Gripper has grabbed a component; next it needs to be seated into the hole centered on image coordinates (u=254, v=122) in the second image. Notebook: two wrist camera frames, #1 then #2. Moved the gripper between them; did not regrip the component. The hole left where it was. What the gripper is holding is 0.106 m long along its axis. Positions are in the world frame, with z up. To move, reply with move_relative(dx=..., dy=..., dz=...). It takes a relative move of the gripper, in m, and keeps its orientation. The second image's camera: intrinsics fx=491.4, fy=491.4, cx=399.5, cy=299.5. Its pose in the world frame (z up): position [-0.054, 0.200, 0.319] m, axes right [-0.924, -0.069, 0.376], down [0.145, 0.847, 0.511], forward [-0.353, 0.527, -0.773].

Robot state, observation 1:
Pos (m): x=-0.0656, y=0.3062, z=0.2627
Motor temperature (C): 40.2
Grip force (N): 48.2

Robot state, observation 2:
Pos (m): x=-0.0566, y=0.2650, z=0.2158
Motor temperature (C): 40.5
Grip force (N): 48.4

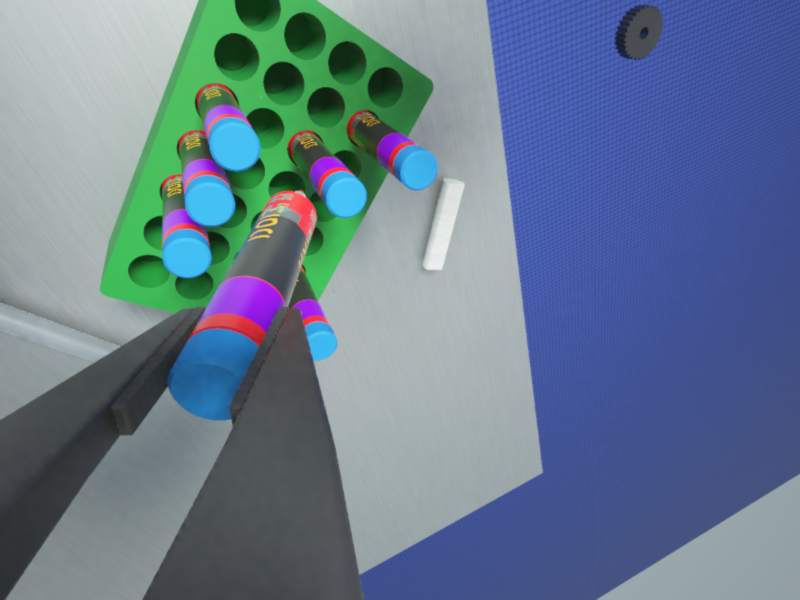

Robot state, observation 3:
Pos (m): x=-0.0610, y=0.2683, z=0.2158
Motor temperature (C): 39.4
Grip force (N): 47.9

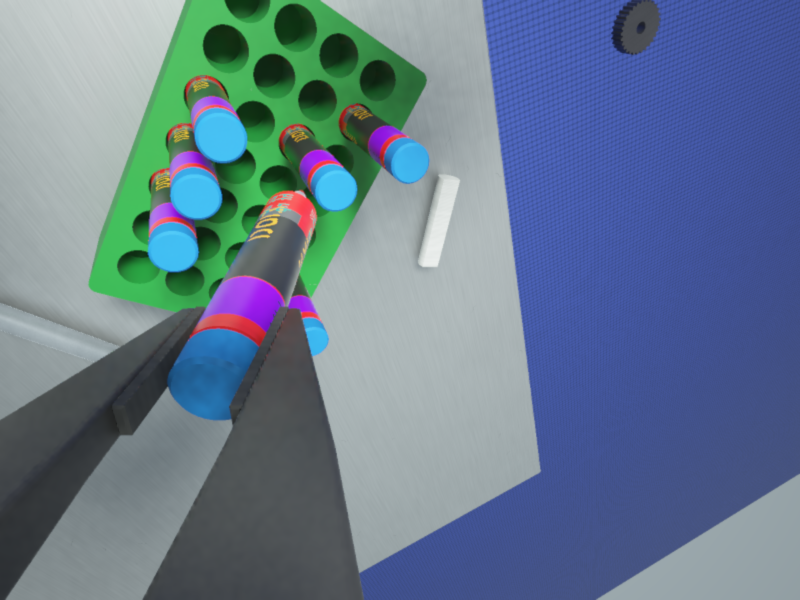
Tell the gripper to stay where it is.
move_relative(dx=0.0000, dy=0.0000, dz=0.0000)

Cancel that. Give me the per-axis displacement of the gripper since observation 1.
x=0.0046, y=-0.0379, z=-0.0469
